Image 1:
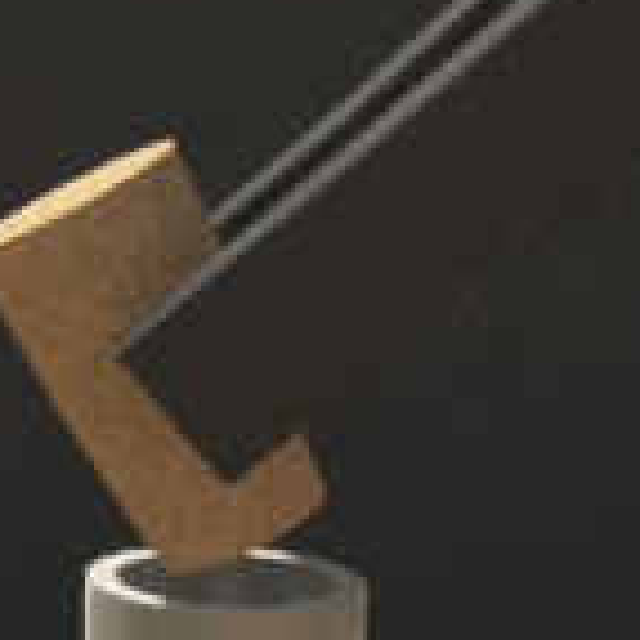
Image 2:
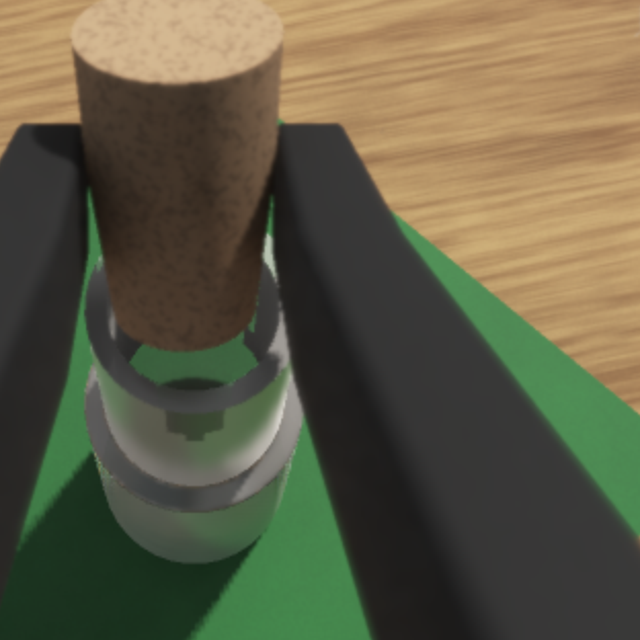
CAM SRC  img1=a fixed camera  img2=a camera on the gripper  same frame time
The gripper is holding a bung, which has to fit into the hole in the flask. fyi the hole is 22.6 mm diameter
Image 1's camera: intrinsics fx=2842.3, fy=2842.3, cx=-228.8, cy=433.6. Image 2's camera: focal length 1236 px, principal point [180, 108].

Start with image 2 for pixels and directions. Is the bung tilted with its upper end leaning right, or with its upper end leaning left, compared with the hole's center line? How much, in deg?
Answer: Left, 1 deg
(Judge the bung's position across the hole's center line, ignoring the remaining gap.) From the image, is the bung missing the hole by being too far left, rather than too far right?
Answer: Yes
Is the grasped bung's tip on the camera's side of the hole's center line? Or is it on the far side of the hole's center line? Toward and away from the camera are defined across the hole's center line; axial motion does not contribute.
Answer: Camera's side
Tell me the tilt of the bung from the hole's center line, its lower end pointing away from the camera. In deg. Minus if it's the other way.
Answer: -29
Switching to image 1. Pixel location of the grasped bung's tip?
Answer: [244, 530]
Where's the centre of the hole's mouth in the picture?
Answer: [225, 578]
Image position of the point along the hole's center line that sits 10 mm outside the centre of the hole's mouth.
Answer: [229, 483]
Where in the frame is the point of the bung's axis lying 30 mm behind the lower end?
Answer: [108, 271]
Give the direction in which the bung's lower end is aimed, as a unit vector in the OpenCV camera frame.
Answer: [0.48, 0.87, 0.13]
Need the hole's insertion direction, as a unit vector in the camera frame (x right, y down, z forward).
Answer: [-0.01, 0.98, 0.19]
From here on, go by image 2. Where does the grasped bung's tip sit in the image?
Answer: [184, 302]
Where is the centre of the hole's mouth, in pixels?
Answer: [193, 305]
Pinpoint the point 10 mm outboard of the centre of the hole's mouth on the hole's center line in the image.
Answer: [193, 276]
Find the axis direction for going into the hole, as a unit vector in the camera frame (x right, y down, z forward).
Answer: [0.01, 0.49, 0.87]
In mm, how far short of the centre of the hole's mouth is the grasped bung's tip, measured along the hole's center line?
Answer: 5 mm
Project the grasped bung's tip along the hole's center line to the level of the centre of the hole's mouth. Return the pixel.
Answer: [184, 317]
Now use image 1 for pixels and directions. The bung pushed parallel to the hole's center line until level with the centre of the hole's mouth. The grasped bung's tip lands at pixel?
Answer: [242, 582]
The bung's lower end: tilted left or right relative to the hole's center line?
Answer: Right
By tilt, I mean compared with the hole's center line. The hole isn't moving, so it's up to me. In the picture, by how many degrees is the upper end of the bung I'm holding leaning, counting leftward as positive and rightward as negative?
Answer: 29°
